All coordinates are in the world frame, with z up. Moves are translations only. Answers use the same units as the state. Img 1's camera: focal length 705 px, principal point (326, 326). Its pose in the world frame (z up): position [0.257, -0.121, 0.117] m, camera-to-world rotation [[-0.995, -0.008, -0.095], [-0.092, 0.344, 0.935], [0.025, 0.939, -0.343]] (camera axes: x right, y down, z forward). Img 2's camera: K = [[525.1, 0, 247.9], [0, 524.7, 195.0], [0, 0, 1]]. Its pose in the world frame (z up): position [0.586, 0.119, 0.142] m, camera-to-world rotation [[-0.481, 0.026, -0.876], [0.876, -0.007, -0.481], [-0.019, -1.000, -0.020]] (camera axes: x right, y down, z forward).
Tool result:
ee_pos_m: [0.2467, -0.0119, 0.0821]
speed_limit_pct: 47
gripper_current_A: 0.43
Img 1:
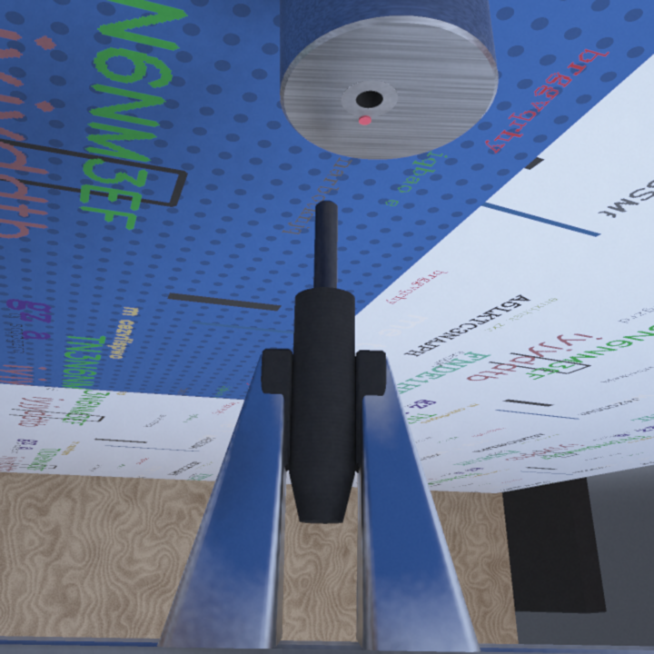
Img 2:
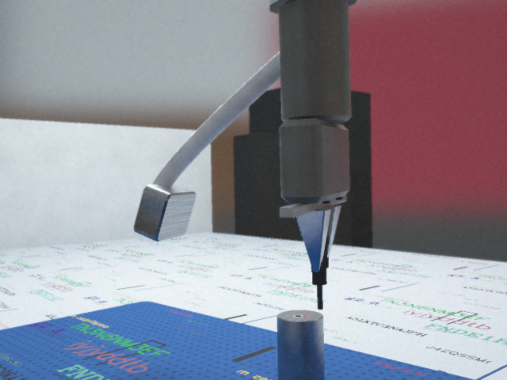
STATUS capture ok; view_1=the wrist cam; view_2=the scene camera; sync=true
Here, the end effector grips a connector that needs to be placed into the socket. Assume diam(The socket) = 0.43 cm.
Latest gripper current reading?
0.43 A
